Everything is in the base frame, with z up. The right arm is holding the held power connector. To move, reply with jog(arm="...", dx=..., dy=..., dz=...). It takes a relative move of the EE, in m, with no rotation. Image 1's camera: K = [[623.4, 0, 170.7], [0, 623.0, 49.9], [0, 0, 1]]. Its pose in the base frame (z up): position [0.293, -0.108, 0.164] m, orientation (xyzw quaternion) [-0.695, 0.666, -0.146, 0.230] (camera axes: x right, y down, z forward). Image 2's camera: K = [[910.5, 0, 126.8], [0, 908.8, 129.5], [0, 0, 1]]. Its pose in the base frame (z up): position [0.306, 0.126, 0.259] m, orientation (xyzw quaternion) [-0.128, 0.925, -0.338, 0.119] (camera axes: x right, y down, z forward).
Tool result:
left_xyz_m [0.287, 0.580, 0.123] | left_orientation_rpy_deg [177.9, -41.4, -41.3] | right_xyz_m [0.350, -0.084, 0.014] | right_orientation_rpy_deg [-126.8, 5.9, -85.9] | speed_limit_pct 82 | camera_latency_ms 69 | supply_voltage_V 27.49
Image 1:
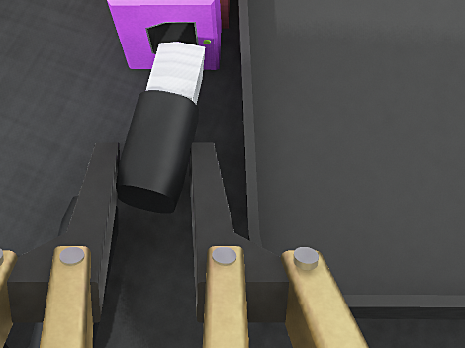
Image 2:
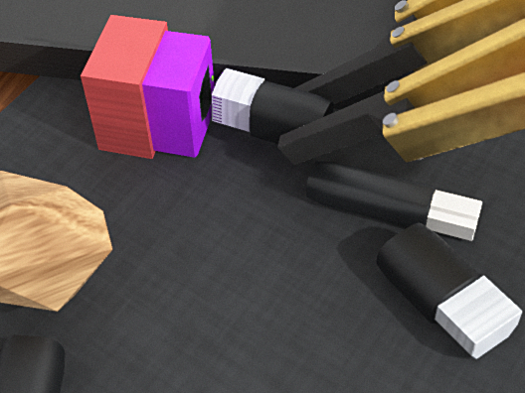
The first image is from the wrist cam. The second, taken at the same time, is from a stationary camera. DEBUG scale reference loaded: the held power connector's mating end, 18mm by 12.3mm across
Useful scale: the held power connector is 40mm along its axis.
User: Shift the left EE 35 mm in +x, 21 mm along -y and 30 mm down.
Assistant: jog(arm="left", dx=0.035, dy=-0.021, dz=-0.030)
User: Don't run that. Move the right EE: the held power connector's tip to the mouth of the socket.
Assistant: jog(arm="right", dx=0.004, dy=0.002, dz=0.002)
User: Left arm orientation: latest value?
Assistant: [177.9, -41.4, -41.3]
